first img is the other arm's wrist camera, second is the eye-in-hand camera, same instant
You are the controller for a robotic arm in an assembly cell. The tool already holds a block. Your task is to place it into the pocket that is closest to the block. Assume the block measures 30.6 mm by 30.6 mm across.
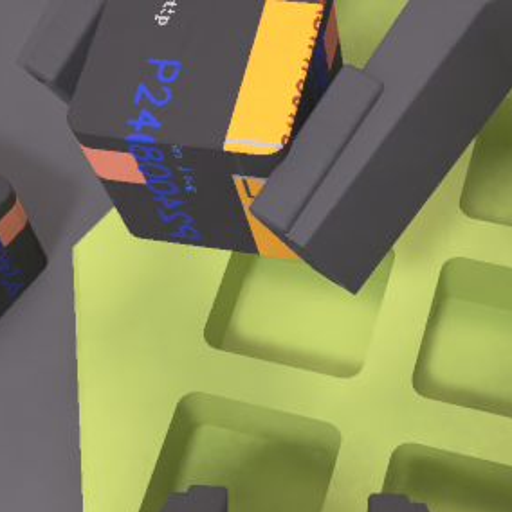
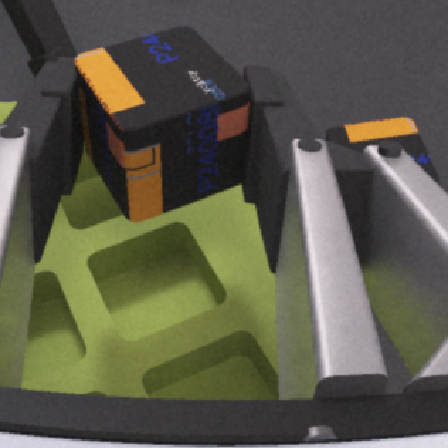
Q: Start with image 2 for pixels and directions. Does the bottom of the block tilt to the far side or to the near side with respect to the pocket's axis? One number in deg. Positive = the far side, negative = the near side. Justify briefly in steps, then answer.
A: If it were straight, the block would be seen about 42° from end-on
It's seen about 47° from end-on
Its back end leans 47 - 42 = 5° to the far side, so its bottom points to the near side
=> -5
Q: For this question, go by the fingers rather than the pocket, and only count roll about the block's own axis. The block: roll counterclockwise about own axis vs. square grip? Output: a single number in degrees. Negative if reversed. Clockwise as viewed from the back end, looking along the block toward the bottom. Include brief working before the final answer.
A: Across its bottom, its midline runs from (104, 183) to (217, 144)
Square in the fingers, that would run from (99, 163) to (225, 163)
So it's rolled about 27° counterclockwise
=> +27
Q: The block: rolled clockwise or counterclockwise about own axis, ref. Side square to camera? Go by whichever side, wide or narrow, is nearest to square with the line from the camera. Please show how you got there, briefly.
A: Across its bottom, its midline runs from (104, 183) to (217, 144)
Square to the camera, that would run from (99, 166) to (225, 161)
So it's rolled about 24° counterclockwise
=> counterclockwise
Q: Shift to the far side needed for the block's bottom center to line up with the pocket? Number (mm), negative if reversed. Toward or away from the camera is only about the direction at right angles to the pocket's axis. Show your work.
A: Image 2: bottom at (162, 164), pocket at (155, 278)
Image 1: bottom at (238, 165), pocket at (300, 293)
Let g be the gap along the axis, d the offset away from image 2's camera, and s the offset to the right in image 2
s ≈ 5.7 mm
In image 2 it looks 27.1 mm out along the axis: 0.53 g + 0.85 d - 0.02 s = 27.1
In image 1 it looks 20.7 mm out along the axis: 0.52 g - 0.68 d + 0.52 s = 20.7
Solving: g = 41.9 mm, d = 5.9 mm
=> -5.9
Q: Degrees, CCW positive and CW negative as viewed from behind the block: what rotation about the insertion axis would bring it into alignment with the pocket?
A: -2°
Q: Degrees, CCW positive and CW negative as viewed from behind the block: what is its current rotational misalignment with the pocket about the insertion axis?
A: 2°
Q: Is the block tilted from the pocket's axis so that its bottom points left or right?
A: left
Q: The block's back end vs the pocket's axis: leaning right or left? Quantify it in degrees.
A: right, 3 degrees
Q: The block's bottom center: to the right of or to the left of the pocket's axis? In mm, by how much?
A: right, 5.7 mm
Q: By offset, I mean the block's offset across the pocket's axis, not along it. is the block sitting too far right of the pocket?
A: yes
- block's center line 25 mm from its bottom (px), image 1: (202, 57)
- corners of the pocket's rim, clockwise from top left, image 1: (246, 210), (399, 243), (358, 382), (198, 345)
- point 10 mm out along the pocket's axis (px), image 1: (298, 265)
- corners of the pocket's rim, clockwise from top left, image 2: (83, 256), (182, 218), (231, 300), (123, 345)
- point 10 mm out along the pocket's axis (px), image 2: (152, 259)
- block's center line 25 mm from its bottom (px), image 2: (159, 80)
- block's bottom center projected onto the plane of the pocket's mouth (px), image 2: (172, 259)
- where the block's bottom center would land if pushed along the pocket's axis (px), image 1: (260, 301)
